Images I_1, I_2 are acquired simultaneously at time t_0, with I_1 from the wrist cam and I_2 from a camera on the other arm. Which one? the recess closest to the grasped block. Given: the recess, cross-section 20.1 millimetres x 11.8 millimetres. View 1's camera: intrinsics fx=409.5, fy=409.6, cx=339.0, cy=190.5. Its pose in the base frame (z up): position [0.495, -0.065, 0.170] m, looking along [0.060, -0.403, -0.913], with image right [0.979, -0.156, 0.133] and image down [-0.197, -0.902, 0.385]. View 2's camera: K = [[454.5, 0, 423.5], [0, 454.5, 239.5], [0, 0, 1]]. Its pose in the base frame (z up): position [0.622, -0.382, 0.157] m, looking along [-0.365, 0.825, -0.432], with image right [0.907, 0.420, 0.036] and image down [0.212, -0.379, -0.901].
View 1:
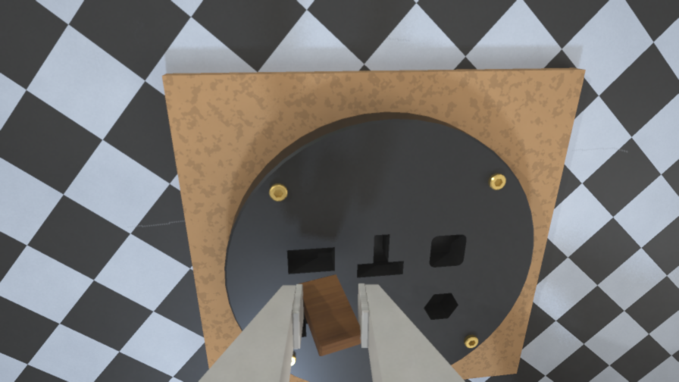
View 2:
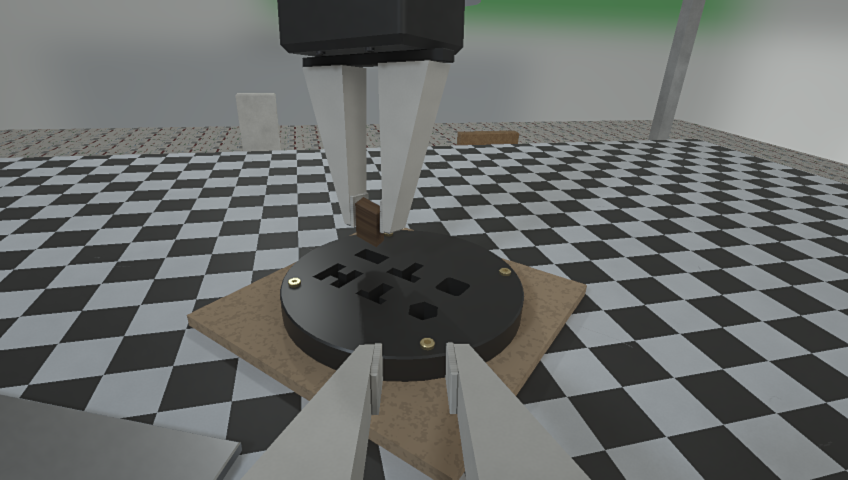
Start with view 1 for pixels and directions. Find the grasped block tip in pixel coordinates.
[316, 284]

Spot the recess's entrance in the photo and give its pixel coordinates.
[311, 260]

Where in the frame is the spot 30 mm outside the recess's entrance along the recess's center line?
[317, 306]

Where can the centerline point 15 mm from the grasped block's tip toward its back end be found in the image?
[329, 314]

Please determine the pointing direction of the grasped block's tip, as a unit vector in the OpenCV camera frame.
[-0.35, -0.59, 0.73]

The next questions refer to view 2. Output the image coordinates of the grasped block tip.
[370, 239]

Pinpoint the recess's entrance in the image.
[371, 256]

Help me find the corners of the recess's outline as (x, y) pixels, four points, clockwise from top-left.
[353, 255], [365, 248], [389, 257], [377, 264]

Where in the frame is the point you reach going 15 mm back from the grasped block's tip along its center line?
[369, 221]

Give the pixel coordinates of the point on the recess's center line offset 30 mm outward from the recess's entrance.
[370, 212]

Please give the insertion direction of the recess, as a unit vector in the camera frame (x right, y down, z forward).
[-0.04, 0.90, 0.43]

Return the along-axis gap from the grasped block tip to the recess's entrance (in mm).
13.4

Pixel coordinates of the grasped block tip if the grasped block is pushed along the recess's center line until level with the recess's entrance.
[370, 258]

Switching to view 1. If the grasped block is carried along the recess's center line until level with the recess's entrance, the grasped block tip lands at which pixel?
[314, 265]

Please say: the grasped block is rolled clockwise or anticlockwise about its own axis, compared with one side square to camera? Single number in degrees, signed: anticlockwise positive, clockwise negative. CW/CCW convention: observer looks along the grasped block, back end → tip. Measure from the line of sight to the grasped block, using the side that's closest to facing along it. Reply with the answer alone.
-15

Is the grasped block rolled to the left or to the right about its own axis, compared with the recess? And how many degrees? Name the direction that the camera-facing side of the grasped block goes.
1° left

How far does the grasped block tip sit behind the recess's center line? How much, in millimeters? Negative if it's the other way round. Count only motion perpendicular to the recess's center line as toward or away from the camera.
+2.5

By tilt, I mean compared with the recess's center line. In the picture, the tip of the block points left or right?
left

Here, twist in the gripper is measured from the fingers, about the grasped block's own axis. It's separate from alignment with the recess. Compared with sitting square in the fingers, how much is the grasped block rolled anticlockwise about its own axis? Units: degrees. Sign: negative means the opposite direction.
-2

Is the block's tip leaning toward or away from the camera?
It's leaning toward the camera.

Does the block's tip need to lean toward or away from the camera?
It needs to lean away from the camera.

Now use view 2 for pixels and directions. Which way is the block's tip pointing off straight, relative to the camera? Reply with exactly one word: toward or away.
away

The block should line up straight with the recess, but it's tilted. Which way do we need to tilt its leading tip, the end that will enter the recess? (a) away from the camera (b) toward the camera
b
